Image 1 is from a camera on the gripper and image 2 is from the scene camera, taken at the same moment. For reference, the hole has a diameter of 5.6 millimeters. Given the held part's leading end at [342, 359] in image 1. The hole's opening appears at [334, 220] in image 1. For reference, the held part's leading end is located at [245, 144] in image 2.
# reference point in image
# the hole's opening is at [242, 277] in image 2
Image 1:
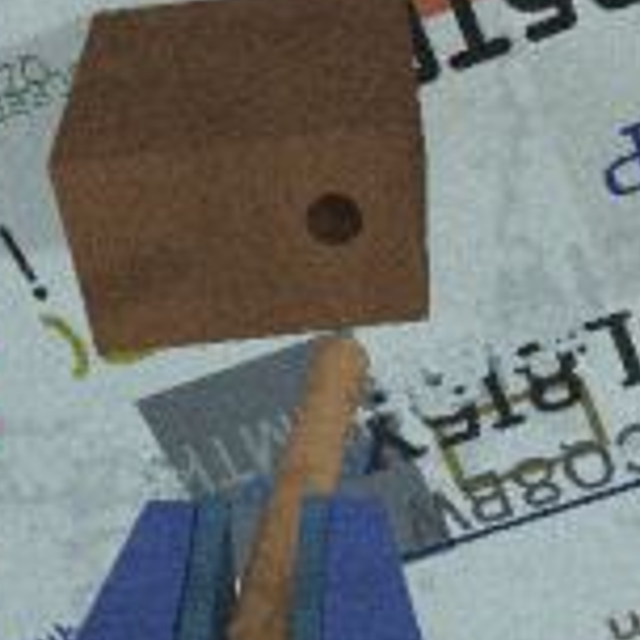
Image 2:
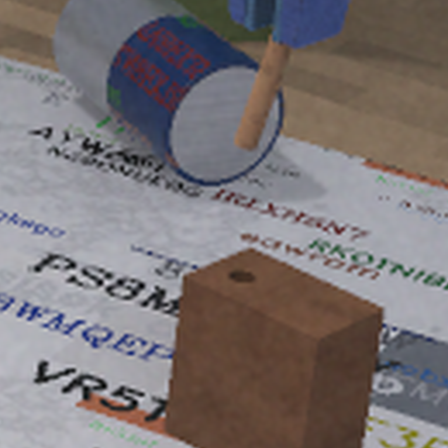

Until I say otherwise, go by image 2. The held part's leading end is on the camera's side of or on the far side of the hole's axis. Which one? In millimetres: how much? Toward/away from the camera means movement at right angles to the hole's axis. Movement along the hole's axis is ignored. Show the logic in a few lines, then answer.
Image 2: leading end at [245, 144], hole at [242, 277]
Image 1: leading end at [342, 359], hole at [334, 220]
Let g be the gap along the axis, d the offset away from image 2's camera, and s the offset to the right in image 2
s ≈ -2.9 mm
In image 2 it looks 25.5 mm out along the axis: 0.9 g + 0.44 d = 25.5
In image 1 it looks 1.4 mm across the axis (right is positive): 0.74 d - 0.67 s = 1.4
Solving: g = 28.7 mm, d = -0.7 mm
So: camera's side, 0.7 mm
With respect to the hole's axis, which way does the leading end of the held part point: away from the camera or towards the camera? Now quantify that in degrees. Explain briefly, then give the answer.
If it were straight, the held part would be seen about 67° from end-on
It's seen about 65° from end-on
Its tail end leans 67 - 65 = 2° towards the camera, so its leading end points away from the camera
So: away, 2°
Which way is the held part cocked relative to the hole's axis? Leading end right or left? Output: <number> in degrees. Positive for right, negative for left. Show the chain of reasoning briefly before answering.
Leading end at [245, 144]
20 mm back along its center line: [277, 54]
If it were straight, that would be at [258, 48]
The difference has a component of 19.9 px right
At about 5.3 px/mm, that's 19.9 / 5.3 = 3.8 mm
Its tail end leans asin(3.8 / 20) = 11° that way, so its leading end points left
So: -11
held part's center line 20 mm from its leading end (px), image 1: [293, 519]
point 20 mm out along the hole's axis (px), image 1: [327, 330]
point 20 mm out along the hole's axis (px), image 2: [254, 185]
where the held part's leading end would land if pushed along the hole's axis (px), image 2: [227, 276]
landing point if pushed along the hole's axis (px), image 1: [350, 196]
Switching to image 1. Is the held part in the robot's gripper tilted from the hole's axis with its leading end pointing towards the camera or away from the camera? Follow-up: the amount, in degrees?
towards, 6°
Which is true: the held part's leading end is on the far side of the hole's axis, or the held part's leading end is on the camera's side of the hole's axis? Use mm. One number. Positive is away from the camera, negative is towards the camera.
-2.6
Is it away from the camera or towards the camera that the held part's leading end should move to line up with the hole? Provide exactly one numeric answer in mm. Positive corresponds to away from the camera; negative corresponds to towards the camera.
2.6
